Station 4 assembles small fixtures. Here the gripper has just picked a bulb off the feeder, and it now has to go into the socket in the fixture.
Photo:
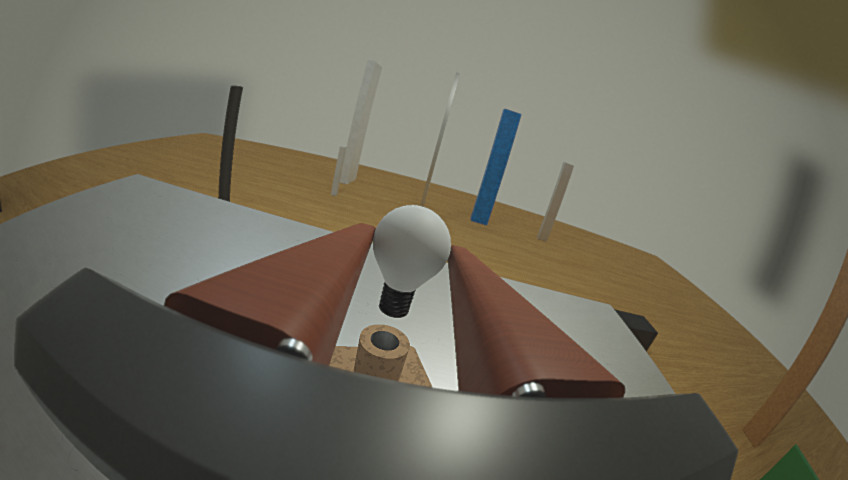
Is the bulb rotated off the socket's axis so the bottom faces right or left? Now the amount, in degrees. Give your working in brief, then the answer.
Bottom at [393, 309]
30 mm back along its center line: [410, 248]
If it were straight, that would be at [409, 248]
The difference has a component of 1.4 px right
At about 2.52 px/mm, that's 1.4 / 2.52 = 0.6 mm
Its upper end leans asin(0.6 / 30) = 1° that way, so its bottom points left
=> 1 degree left
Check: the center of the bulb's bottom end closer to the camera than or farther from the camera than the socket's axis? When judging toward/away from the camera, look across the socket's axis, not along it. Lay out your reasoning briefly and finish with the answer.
Bottom at [393, 309], socket at [384, 340]
Gap along the axis ≈ 28.6 mm
Pushed straight in, it lands at [381, 354]
Its miss has a component of 14.6 px closer to the camera
Scale that way ≈ 1.29 px/mm
Offset = 14.6 / 1.29 = 11.3 mm
=> closer
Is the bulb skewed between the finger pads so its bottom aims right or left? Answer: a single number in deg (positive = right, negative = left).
-1
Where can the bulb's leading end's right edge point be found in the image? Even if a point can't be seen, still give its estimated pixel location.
[408, 313]
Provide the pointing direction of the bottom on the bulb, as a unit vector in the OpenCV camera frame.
[-0.27, 0.90, 0.35]
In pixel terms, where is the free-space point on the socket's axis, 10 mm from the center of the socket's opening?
[388, 326]
